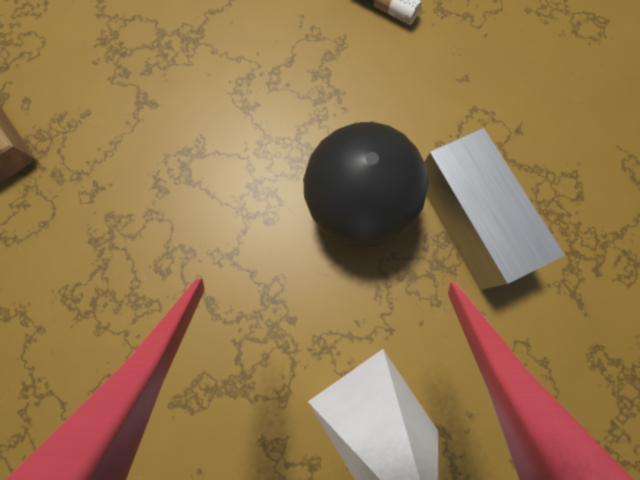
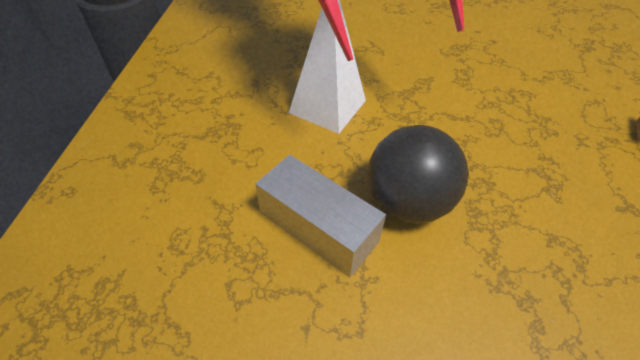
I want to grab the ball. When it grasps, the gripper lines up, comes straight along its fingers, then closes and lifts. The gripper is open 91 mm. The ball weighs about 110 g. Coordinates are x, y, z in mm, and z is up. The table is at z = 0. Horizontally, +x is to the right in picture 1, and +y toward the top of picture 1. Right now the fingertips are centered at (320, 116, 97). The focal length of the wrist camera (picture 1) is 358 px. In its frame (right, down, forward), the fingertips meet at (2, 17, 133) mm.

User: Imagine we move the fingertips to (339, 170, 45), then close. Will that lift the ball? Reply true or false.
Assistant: true

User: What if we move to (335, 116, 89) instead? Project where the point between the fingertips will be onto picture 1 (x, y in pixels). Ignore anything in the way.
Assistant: (365, 287)
